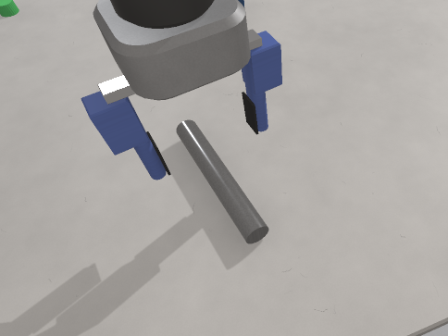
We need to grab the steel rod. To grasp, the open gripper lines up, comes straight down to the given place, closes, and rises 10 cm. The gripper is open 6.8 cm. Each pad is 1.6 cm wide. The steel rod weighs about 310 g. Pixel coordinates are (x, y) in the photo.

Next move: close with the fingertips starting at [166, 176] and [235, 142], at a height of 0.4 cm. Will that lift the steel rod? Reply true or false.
true
